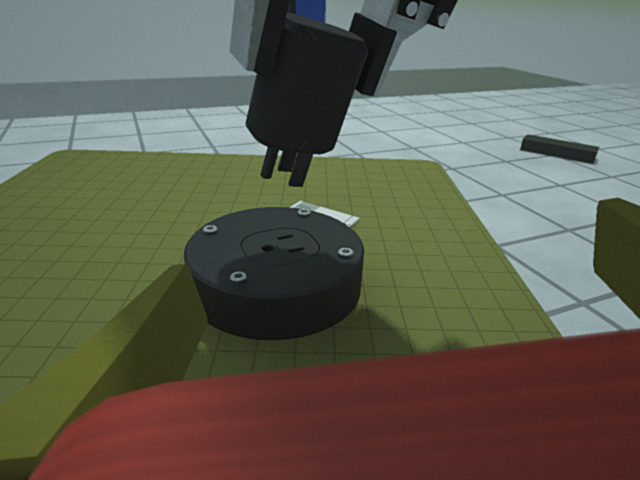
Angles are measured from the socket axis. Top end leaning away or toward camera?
toward

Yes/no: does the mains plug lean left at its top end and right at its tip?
no
